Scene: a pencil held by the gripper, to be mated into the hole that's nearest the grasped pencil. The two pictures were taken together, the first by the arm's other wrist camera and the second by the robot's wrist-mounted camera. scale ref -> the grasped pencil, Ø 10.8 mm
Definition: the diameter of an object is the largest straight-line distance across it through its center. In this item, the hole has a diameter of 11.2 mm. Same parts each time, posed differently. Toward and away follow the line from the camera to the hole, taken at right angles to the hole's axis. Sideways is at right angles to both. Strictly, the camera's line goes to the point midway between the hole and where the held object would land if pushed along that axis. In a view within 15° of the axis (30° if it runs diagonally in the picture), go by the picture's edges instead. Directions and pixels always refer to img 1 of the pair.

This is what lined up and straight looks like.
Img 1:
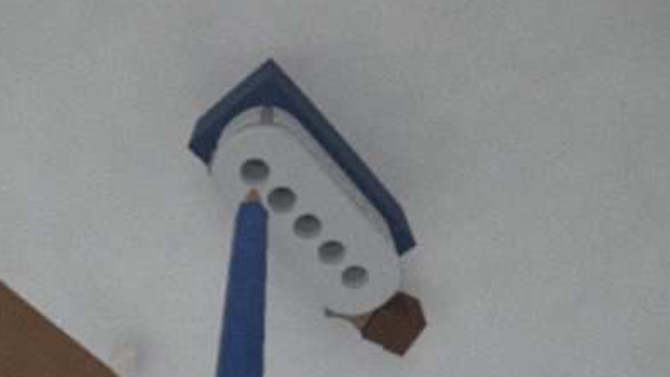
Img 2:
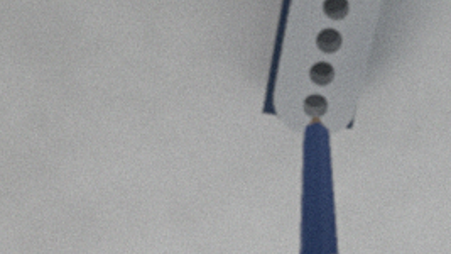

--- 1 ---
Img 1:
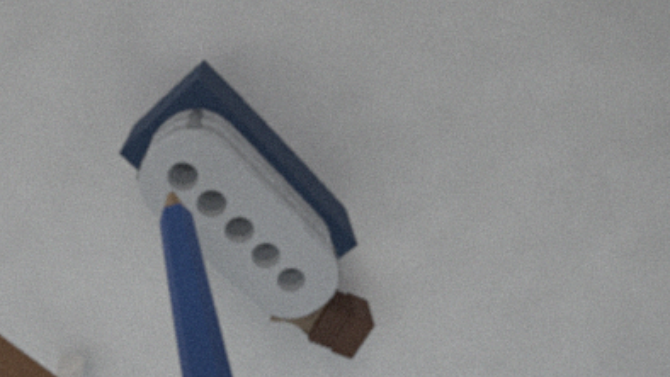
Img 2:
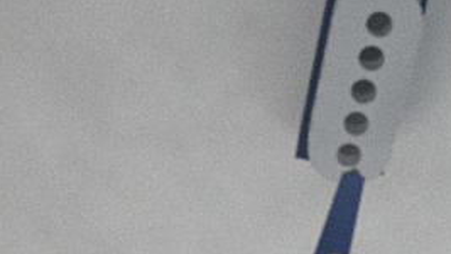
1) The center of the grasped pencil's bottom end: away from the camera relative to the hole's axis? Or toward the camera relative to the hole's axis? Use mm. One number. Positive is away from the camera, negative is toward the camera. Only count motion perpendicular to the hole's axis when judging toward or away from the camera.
1.9
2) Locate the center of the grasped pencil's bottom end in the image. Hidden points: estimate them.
(170, 189)
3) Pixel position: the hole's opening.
(182, 176)

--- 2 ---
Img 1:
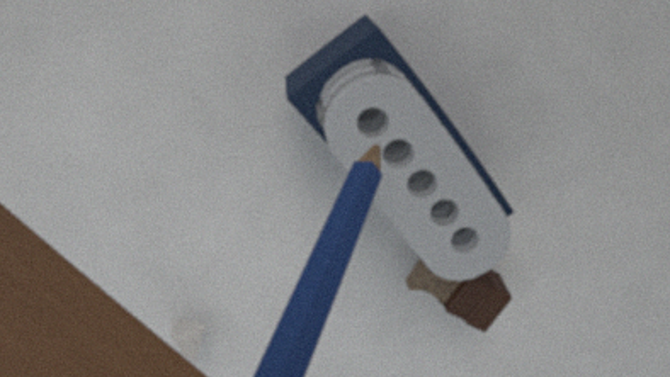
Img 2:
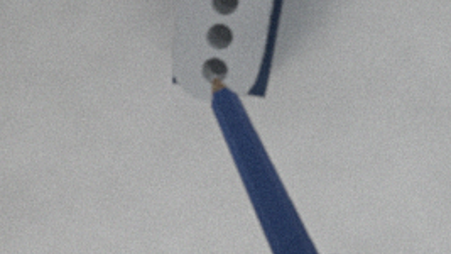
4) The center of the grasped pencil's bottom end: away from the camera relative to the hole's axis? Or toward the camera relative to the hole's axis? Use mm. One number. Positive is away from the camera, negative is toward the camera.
2.0
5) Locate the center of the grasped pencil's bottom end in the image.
(379, 141)
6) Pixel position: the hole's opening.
(373, 122)

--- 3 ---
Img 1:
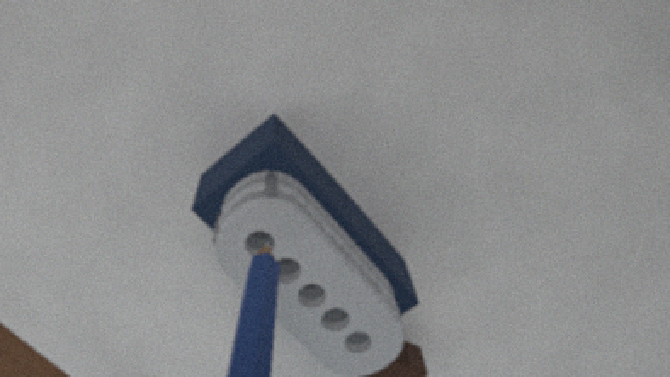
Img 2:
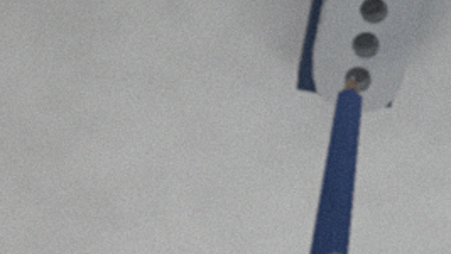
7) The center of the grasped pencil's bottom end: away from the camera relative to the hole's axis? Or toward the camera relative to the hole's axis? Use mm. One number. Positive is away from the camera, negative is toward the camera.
-1.2
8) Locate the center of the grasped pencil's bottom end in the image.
(267, 243)
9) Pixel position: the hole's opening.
(259, 244)
